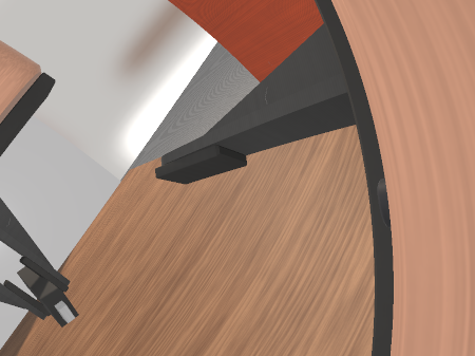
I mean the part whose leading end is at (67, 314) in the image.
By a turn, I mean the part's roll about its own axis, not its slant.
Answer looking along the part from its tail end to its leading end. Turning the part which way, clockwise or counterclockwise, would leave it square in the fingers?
Clockwise
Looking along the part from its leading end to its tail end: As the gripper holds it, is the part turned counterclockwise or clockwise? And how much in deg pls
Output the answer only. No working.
19° clockwise
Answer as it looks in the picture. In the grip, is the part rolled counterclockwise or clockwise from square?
Clockwise
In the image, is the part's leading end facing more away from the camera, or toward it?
Toward
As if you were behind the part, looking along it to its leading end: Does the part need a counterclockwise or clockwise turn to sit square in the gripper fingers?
Clockwise
